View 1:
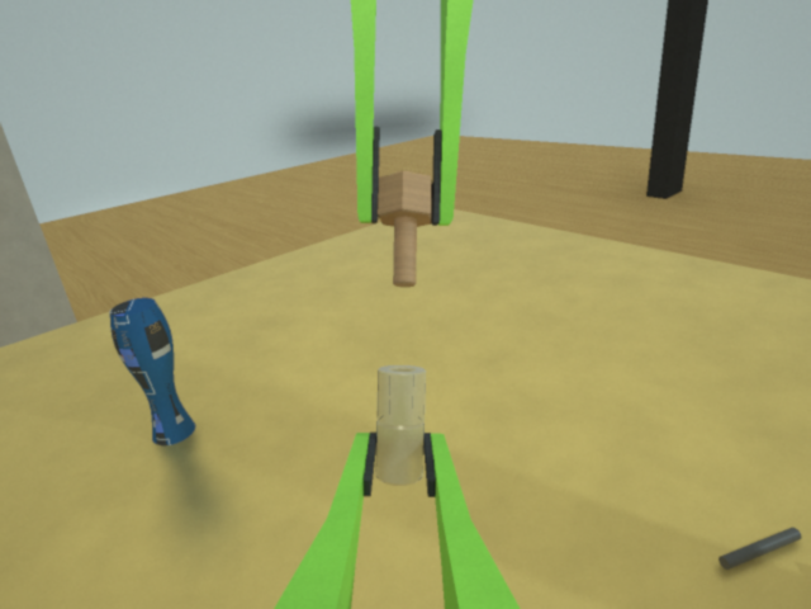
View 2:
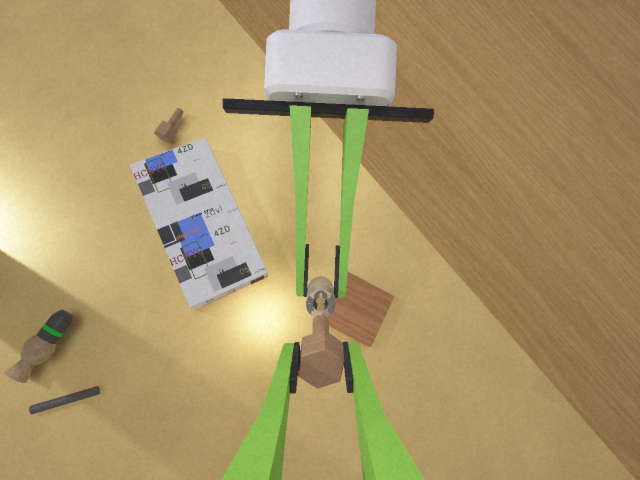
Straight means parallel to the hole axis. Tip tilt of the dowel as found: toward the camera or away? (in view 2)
As found, the tip is tilted 13° toward the camera.
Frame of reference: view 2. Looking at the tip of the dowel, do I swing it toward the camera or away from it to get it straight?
Away
